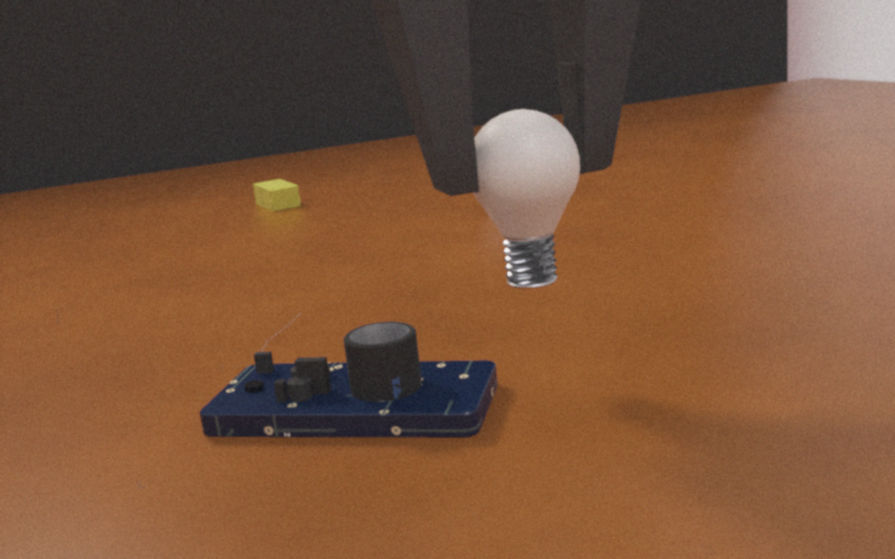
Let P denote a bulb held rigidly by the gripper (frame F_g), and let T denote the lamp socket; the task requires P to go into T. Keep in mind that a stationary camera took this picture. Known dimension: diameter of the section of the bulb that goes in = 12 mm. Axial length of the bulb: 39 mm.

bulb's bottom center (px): (532, 281)
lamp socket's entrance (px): (379, 333)
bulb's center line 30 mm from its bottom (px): (521, 152)
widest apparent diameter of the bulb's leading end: 50 px
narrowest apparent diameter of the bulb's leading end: 14 px
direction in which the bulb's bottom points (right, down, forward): [0.10, 0.95, 0.28]

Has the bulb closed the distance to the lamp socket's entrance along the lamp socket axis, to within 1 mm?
no
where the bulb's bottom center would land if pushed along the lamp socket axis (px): (533, 304)
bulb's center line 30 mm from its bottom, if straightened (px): (521, 152)

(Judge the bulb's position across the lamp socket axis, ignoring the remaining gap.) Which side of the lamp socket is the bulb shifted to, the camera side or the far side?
The far side, 9.2 mm.

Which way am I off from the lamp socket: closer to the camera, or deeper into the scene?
Deeper into the scene.
